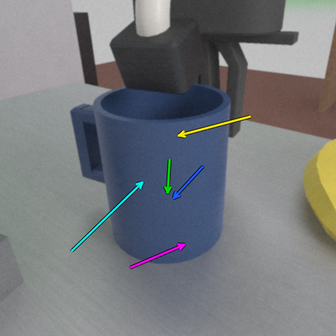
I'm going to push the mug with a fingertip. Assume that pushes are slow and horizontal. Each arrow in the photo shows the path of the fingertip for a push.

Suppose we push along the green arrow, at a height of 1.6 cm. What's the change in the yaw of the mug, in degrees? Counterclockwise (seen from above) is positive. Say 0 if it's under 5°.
-32
